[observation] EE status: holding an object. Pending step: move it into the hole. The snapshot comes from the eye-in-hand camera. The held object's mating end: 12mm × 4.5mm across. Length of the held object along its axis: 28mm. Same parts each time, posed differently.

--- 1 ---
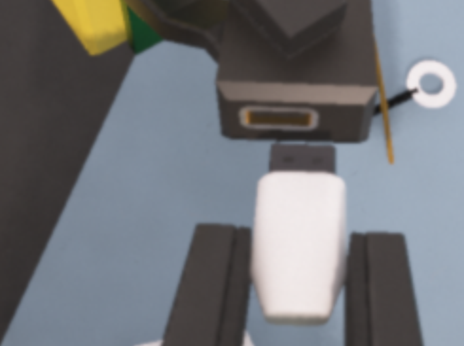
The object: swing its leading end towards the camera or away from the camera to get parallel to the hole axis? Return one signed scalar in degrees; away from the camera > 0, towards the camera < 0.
0
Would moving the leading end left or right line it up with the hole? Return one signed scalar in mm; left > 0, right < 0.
+4.8
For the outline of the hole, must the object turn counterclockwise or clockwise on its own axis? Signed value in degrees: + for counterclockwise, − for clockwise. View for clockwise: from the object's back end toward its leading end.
0
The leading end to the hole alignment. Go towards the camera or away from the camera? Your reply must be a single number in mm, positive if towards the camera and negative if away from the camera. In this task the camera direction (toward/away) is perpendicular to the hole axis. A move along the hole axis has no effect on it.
+3.4
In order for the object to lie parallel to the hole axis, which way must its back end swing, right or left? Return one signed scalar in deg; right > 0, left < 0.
0
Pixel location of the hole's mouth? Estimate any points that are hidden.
(278, 118)

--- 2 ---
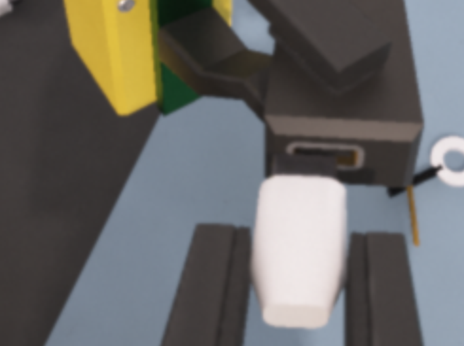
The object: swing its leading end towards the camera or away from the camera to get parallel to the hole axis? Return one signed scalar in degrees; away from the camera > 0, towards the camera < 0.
-1
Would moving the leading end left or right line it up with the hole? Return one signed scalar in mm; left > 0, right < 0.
-3.7
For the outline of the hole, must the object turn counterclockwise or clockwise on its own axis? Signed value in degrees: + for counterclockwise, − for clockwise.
0
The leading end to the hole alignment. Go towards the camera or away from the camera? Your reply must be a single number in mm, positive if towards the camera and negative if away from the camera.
+1.4
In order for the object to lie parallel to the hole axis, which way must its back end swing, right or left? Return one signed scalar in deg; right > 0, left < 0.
0
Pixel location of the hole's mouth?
(324, 156)

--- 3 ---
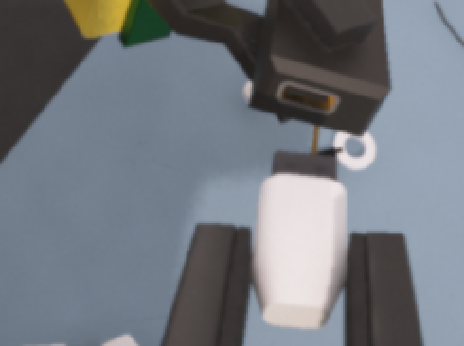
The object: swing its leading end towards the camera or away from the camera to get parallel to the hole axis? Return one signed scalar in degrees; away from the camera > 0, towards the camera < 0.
0
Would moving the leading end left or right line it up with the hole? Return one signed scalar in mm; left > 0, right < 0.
+0.2
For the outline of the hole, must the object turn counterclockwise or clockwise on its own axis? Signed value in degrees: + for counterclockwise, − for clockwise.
-12
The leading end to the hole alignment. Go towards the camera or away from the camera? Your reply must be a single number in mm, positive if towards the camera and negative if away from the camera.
-8.4
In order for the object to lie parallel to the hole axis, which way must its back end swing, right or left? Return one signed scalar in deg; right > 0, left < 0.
0
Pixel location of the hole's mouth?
(307, 98)

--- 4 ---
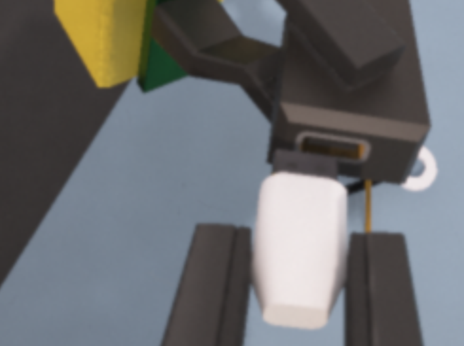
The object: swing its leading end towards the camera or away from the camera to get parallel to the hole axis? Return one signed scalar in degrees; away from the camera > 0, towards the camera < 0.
0
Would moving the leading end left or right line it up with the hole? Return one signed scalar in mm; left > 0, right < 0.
-5.1
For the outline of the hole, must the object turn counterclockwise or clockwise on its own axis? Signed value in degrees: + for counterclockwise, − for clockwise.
-2
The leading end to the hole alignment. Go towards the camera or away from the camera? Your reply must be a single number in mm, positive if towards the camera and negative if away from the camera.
-0.5
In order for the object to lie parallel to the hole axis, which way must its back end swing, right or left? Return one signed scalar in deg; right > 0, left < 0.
0
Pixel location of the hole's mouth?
(332, 147)

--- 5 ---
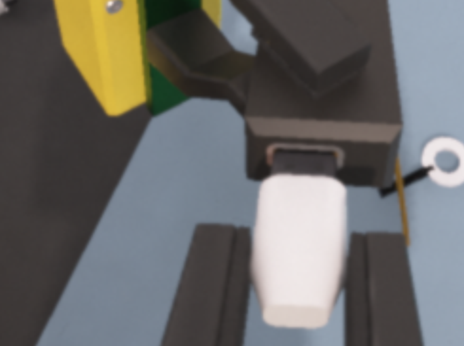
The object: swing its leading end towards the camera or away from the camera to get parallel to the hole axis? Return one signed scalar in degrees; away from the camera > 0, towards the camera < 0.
0
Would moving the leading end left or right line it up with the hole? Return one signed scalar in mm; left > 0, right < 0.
0.0
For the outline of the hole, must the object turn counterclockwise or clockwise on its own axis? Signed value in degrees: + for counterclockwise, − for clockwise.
0
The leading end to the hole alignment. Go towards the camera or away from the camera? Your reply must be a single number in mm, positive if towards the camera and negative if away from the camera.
0.0
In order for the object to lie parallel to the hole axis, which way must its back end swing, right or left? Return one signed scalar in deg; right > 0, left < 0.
0
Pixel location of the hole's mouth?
(305, 157)

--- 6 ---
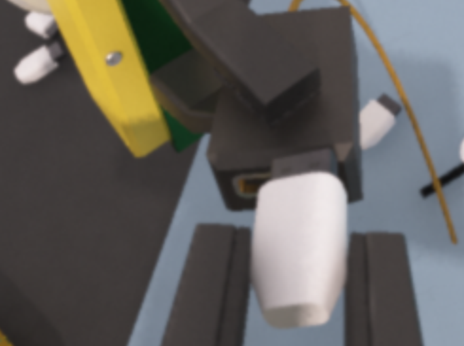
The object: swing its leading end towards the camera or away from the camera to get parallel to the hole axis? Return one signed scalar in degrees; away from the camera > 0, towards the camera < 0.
0
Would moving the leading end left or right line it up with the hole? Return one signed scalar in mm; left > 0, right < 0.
+6.4
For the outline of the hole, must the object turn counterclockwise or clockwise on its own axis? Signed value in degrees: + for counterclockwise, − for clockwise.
-10
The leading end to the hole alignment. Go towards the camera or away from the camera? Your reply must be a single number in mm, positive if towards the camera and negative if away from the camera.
-10.6
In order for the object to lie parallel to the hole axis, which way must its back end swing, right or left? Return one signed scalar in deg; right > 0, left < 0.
0
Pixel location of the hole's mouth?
(269, 184)

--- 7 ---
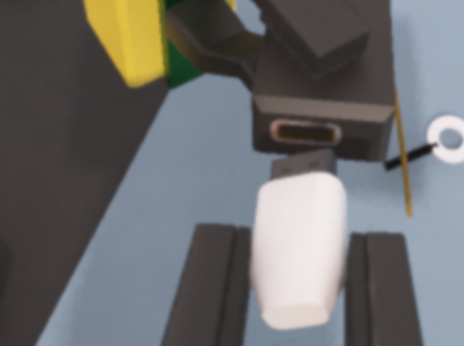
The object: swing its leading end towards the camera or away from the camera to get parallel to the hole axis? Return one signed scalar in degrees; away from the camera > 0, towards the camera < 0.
-3
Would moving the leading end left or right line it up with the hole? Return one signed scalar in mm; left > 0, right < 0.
+0.3
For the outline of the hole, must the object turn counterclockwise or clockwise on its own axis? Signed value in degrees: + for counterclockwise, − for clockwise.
-21
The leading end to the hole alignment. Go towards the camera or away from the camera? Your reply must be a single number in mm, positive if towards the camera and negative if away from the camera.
-5.0
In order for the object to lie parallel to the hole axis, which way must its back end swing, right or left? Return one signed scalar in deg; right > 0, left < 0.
-2
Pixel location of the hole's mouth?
(305, 133)

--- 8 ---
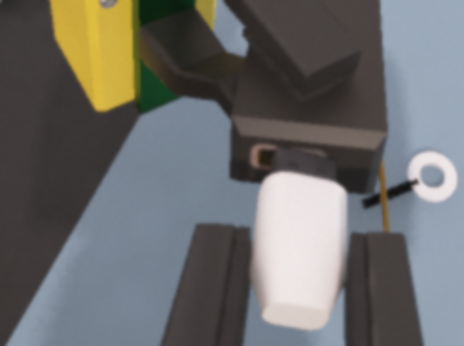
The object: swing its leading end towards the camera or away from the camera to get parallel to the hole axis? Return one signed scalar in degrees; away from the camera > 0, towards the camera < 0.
+1
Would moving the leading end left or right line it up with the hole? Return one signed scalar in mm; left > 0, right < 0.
+3.0
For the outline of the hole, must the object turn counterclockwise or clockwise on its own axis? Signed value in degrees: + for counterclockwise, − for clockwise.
+12
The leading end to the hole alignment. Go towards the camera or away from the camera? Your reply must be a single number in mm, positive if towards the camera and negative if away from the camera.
-1.1
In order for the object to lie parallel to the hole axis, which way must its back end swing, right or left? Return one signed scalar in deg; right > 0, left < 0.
-2
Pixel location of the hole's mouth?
(289, 159)
